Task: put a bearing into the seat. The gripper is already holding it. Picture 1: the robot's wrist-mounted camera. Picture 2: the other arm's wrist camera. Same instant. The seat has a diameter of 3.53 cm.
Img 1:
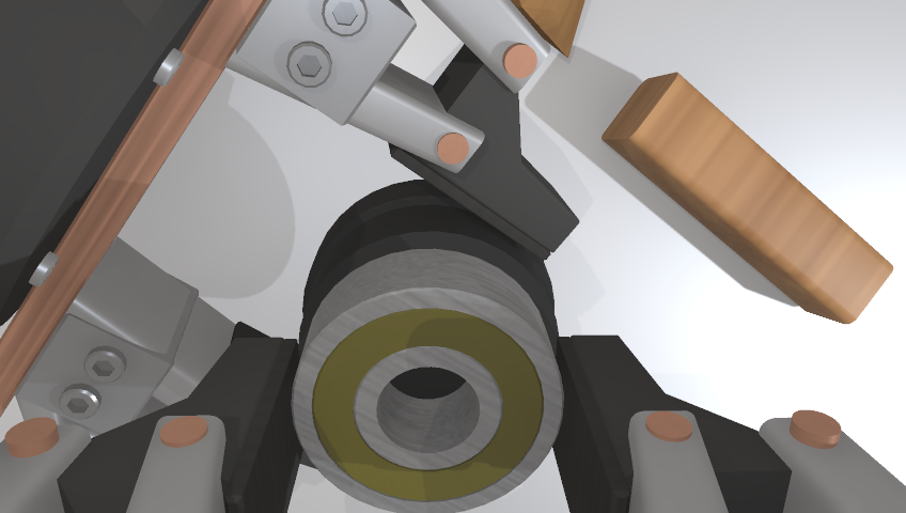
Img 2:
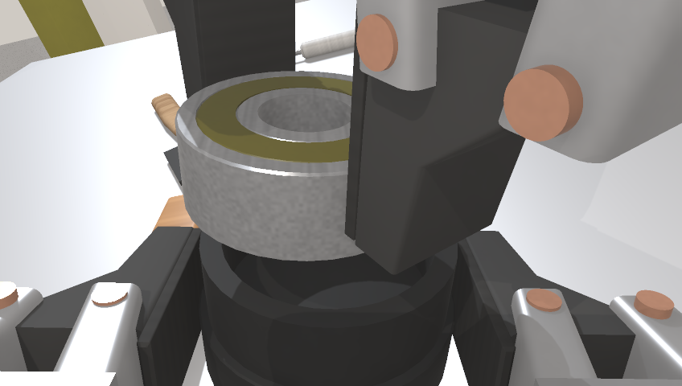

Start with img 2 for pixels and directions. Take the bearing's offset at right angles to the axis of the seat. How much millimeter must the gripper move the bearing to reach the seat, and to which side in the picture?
4.0 mm to the right
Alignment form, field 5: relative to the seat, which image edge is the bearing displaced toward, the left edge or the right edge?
Left edge
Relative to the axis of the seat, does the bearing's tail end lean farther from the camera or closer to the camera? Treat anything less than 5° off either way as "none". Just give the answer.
none
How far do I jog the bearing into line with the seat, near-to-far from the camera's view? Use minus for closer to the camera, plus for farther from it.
+3.3 mm
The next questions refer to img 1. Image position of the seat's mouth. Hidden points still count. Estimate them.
(429, 354)
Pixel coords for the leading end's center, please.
(427, 360)
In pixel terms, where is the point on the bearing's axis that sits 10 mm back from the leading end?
(428, 401)
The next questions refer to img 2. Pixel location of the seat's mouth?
(329, 231)
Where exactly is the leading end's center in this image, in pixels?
(304, 186)
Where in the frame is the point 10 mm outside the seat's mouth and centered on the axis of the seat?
(330, 180)
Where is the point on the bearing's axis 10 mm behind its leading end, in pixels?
(305, 125)
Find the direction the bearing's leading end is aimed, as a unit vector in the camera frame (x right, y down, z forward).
[-0.05, 0.86, 0.51]
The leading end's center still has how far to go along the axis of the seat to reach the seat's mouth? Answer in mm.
10.8 mm
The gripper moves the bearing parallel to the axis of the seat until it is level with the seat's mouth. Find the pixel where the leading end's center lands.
(304, 243)
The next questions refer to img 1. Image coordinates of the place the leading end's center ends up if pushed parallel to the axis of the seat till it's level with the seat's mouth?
(427, 325)
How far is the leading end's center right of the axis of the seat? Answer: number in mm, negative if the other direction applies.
-0.3
